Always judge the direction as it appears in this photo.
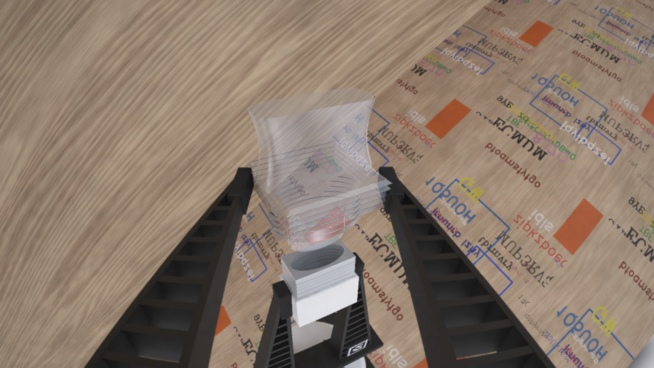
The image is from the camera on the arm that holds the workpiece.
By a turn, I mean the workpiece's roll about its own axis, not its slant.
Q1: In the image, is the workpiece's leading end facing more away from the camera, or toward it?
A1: away

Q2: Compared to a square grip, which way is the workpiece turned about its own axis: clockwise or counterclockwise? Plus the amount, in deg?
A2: counterclockwise, 27.2 deg

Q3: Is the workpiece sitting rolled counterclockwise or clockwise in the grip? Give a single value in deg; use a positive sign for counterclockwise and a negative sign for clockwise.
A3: 27.2
